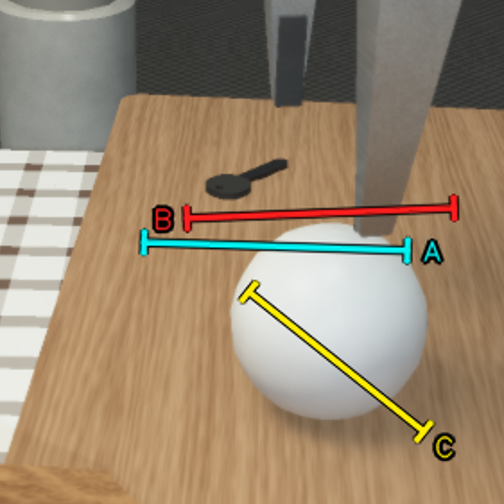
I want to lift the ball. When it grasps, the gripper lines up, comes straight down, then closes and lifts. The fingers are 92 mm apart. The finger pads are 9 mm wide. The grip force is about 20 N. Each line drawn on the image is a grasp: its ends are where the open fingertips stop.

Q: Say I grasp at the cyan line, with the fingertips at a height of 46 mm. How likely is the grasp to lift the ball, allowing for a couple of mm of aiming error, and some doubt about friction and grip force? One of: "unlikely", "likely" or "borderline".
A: unlikely
